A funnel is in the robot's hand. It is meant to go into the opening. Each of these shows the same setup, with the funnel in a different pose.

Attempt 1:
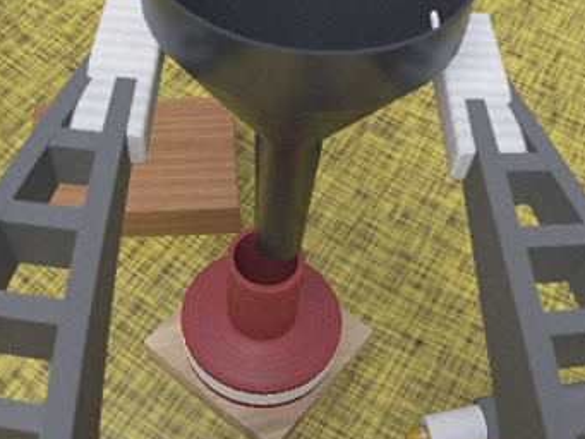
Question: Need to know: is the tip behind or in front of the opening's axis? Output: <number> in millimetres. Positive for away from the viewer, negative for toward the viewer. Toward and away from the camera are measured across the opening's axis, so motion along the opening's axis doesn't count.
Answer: 1.4

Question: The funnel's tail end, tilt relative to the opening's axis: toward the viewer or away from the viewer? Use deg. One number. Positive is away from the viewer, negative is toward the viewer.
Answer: 2
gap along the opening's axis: 5.9 mm

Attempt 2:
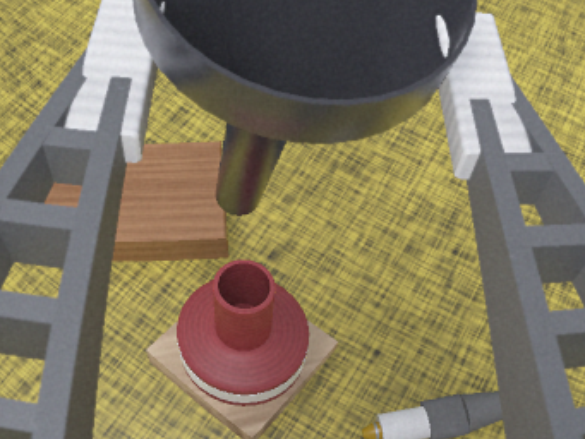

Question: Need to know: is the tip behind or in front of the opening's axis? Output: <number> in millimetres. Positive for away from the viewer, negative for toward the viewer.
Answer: -0.9

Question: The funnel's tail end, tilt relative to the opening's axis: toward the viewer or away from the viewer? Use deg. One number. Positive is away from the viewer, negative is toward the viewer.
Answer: -8
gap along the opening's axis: 48.9 mm

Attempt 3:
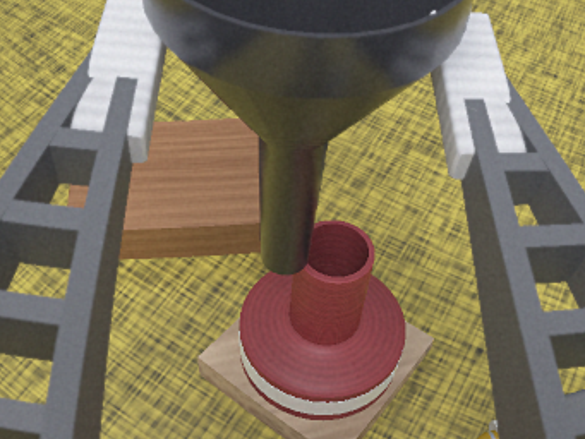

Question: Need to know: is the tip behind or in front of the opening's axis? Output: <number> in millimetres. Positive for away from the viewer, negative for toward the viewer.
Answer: -3.6

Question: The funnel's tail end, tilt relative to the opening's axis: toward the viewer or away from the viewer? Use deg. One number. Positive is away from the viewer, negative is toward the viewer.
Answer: 0
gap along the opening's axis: 0.2 mm

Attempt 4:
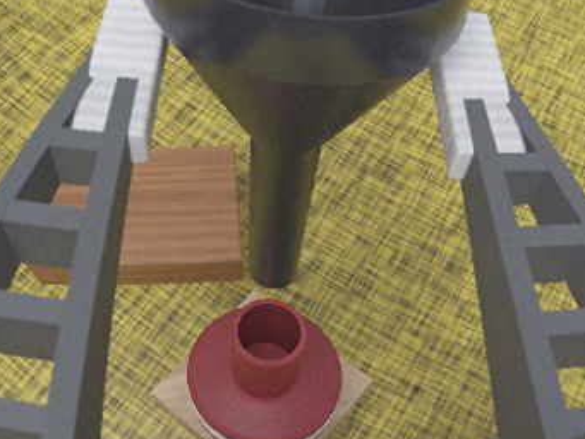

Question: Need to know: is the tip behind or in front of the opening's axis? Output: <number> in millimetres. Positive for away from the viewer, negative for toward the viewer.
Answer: 6.0

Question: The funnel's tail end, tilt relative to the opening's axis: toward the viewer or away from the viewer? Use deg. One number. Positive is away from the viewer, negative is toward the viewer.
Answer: 12
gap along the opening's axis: 22.4 mm

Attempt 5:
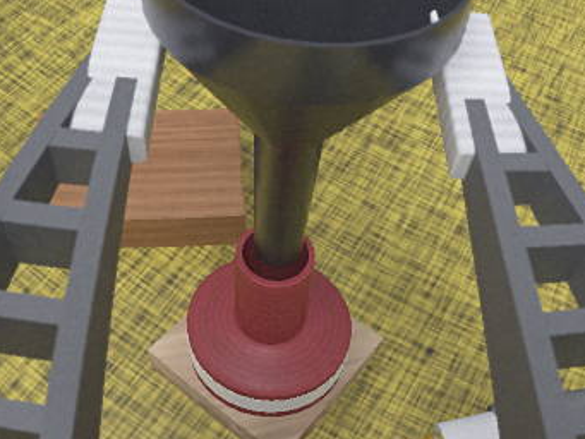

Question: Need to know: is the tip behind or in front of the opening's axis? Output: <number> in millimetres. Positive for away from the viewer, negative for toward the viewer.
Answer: 0.0

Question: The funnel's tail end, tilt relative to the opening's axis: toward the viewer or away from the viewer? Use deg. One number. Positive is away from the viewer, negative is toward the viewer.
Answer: 0
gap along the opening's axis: 2.2 mm

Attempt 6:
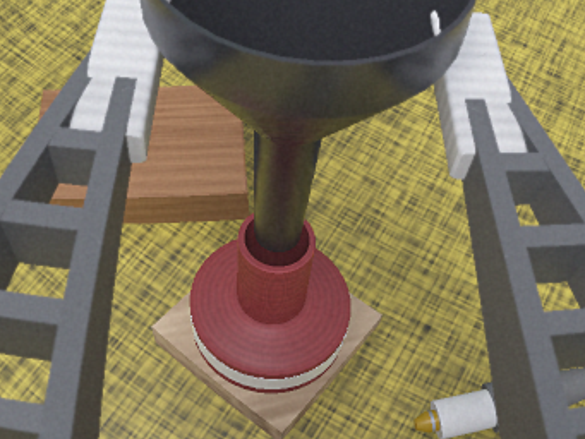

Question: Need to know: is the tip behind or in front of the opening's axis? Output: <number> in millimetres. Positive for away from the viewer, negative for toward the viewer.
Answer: 0.0

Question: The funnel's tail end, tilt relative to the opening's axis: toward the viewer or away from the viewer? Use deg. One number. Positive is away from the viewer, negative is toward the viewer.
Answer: 0
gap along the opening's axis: 2.8 mm

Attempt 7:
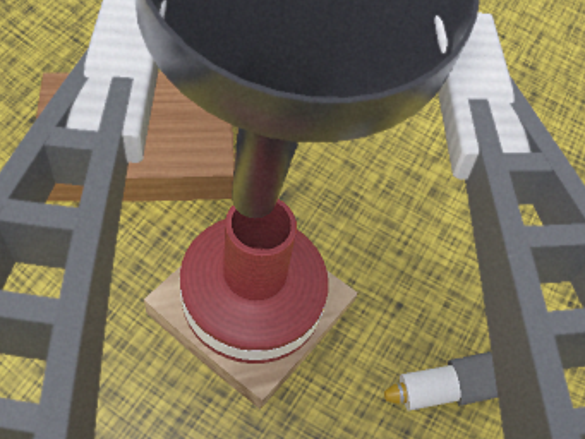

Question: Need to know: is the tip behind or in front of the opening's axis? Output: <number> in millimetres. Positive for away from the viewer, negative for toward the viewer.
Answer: -1.4

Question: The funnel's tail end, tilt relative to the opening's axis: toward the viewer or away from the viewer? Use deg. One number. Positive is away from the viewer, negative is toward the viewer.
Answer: -5
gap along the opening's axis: 14.7 mm

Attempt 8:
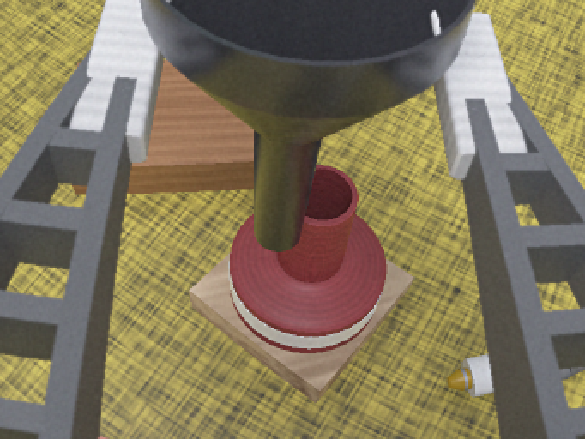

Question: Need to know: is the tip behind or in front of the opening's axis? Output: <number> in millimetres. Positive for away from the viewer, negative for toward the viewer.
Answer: -12.6

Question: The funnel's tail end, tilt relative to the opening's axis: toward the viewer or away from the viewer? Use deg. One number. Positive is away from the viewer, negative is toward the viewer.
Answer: 0
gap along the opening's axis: 0.2 mm
